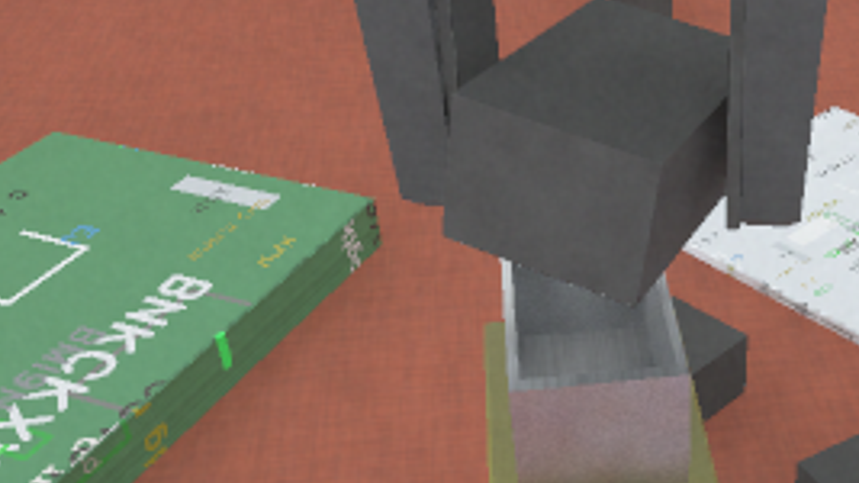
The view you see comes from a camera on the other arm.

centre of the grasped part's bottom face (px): (604, 203)
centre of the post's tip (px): (586, 297)
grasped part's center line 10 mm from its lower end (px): (616, 130)
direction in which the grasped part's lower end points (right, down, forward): [-0.17, 0.81, 0.56]
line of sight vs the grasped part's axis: 60 deg
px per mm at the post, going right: 7.9
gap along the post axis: 12.4 mm
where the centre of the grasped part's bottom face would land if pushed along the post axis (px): (608, 286)
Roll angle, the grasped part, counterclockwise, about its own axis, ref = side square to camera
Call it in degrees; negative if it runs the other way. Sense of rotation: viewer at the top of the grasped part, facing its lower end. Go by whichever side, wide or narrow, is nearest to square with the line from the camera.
-20
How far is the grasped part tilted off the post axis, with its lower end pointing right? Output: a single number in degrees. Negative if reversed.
-10
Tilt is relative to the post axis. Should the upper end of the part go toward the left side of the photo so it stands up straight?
Yes
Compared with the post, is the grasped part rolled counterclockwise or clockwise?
clockwise
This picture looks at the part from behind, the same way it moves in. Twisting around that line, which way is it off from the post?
Clockwise.
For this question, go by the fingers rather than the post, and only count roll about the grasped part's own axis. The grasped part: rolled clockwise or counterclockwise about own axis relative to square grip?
clockwise
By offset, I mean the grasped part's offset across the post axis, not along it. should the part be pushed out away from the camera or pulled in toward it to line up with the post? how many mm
pulled in toward the camera, 2.2 mm
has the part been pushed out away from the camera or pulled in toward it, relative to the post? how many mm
pushed out away from the camera, 2.2 mm
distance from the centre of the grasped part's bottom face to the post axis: 3.5 mm
